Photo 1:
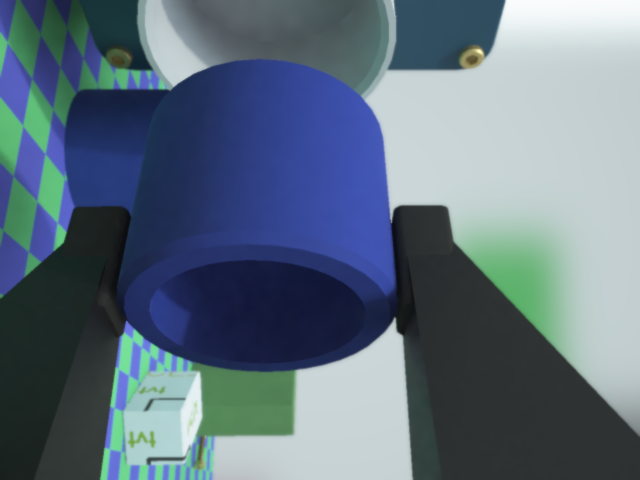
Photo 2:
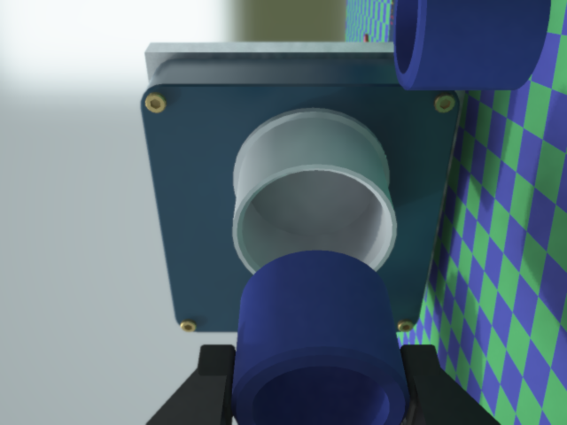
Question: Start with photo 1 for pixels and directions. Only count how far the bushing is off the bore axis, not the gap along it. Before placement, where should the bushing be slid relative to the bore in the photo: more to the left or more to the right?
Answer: It should be slid more to the left.

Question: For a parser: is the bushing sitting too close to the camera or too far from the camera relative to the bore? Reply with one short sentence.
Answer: It is too close to the camera.
